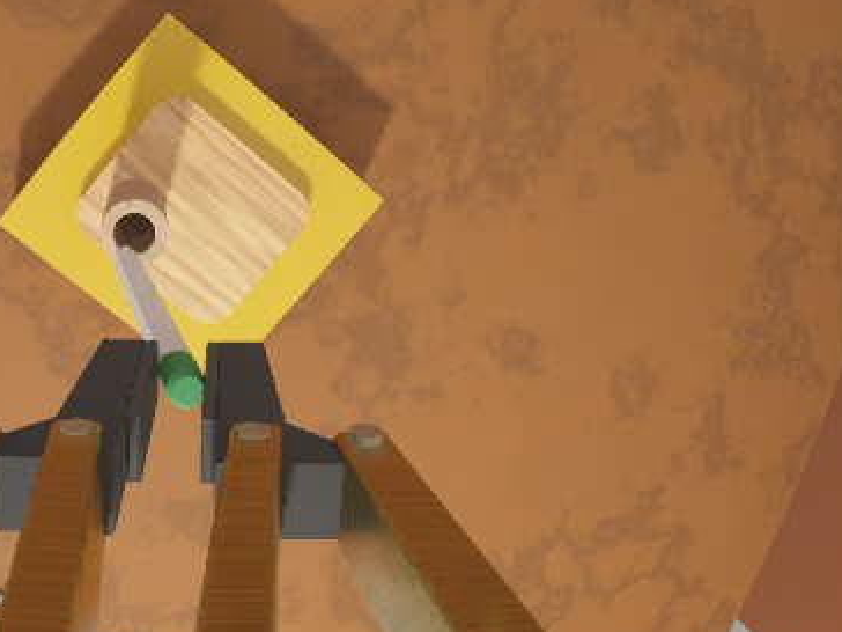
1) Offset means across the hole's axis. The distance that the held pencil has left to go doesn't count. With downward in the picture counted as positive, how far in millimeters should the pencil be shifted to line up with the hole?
-1 mm
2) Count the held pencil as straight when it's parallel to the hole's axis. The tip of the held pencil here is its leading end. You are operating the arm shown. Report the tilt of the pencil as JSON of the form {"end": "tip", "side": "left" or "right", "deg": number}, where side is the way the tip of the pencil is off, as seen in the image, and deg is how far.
{"end": "tip", "side": "left", "deg": 7}
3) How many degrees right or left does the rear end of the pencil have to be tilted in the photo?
7° left.
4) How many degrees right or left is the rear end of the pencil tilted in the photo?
7° right.
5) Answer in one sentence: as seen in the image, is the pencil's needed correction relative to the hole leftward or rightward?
Its needed correction is rightward.
